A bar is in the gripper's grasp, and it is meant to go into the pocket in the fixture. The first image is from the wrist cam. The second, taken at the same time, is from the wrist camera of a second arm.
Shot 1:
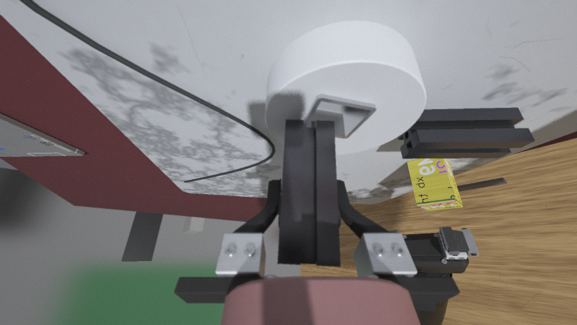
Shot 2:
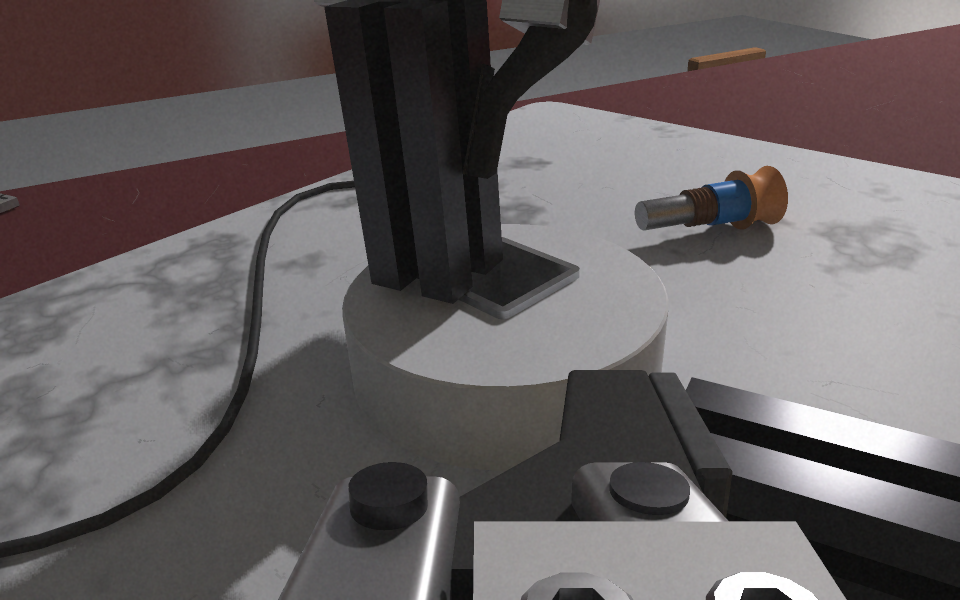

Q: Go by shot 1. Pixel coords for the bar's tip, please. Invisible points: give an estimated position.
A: (308, 132)
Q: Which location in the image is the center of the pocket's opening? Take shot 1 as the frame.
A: (334, 121)
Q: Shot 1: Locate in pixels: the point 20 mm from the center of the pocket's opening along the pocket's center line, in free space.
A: (337, 149)
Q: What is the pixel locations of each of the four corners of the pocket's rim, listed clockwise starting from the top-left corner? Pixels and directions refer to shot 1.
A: (321, 101), (371, 110), (345, 136), (303, 130)
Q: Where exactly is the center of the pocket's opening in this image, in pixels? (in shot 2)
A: (501, 270)
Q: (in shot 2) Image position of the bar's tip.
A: (438, 271)
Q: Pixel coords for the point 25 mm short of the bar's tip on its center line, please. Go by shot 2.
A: (429, 197)
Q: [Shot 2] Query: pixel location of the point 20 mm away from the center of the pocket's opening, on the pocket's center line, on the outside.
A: (499, 212)
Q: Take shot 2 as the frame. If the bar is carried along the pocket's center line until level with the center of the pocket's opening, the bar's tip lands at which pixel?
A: (438, 275)
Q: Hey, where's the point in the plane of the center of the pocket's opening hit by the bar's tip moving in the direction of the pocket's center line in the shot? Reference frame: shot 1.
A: (308, 130)
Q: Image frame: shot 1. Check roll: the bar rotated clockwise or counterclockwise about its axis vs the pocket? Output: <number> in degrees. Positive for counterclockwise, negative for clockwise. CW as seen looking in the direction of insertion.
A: 15
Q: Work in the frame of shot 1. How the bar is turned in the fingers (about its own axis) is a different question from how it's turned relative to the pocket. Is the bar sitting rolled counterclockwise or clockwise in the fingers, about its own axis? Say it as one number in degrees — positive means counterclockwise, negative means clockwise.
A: 1
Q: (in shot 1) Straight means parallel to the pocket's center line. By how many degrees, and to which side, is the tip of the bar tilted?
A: 2° to the right
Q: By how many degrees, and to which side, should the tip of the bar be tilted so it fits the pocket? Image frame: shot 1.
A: 2° to the left
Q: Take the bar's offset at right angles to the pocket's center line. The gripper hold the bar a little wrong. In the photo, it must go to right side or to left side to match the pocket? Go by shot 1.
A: Right side
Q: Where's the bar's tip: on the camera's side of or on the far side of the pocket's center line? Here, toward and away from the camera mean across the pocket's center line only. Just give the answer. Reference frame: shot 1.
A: Far side
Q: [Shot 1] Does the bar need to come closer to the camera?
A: Yes.
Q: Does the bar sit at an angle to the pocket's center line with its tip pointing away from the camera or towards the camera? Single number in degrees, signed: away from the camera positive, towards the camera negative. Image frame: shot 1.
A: -1
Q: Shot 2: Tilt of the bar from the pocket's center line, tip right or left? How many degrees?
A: 2° right
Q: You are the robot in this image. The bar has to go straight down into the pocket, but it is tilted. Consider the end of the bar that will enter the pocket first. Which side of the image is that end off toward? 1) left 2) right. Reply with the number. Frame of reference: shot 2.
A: 2
